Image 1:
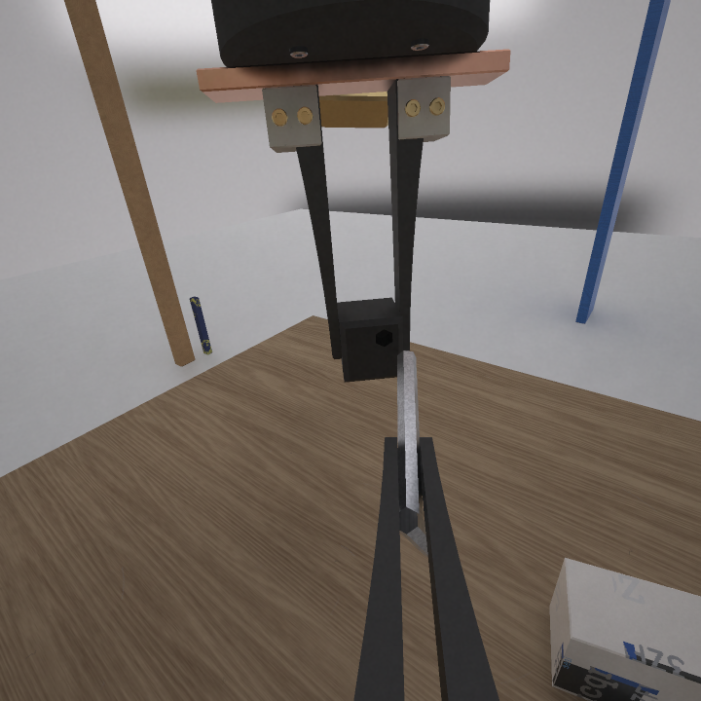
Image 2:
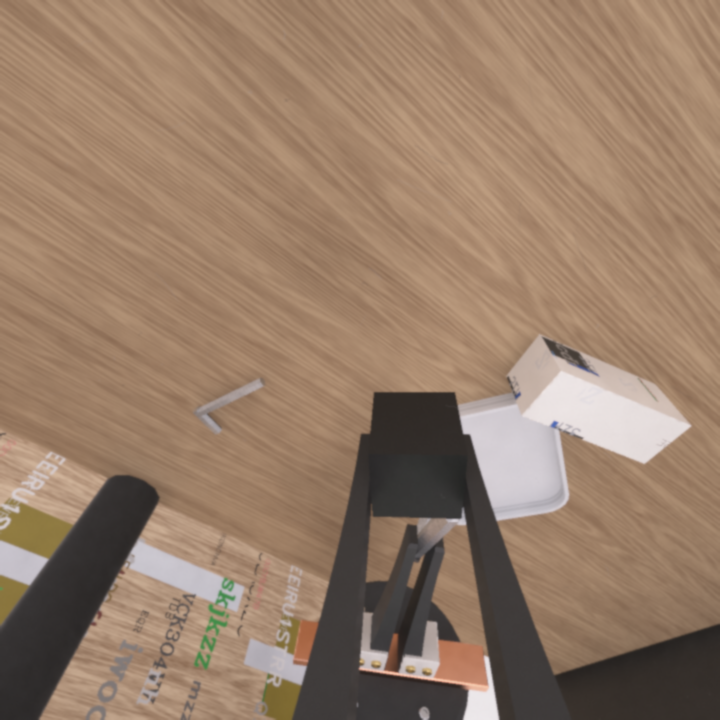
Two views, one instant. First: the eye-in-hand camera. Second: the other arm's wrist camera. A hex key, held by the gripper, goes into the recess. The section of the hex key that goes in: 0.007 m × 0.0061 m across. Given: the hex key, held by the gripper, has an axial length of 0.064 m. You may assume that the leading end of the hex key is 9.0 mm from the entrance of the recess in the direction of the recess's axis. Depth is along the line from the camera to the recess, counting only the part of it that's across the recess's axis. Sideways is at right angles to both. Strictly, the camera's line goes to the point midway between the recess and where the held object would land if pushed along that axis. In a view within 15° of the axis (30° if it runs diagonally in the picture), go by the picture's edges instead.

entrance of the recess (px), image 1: x=384, y=338
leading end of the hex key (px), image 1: x=406, y=355
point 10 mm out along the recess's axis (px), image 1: x=388, y=349
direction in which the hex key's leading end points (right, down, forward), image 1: [0.07, -0.74, 0.67]
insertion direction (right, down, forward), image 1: [-0.08, -0.42, 0.90]
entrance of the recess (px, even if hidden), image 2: x=431, y=501
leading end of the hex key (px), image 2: x=451, y=511
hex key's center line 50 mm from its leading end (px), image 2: x=419, y=545
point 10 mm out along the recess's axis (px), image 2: x=430, y=523
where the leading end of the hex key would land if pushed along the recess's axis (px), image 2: x=453, y=491
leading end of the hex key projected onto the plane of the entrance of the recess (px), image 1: x=401, y=345
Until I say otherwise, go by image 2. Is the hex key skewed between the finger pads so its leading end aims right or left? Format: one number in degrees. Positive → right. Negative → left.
1
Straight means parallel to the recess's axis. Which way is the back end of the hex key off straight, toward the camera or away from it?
Away from the camera, by 21°.
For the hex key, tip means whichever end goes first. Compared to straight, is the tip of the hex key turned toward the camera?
Yes
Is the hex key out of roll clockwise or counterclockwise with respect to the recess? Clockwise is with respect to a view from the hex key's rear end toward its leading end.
counterclockwise
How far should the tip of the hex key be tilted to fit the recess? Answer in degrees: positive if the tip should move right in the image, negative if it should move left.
-13°
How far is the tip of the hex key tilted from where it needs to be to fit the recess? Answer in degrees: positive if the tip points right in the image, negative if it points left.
+13°
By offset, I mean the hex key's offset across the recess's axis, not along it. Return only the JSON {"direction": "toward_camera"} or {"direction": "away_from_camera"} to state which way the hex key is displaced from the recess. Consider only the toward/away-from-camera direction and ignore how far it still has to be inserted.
{"direction": "away_from_camera"}
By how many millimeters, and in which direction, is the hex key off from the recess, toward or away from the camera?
4.7 mm away from the camera
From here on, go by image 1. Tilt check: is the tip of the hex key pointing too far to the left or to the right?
right
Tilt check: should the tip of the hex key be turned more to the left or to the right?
left
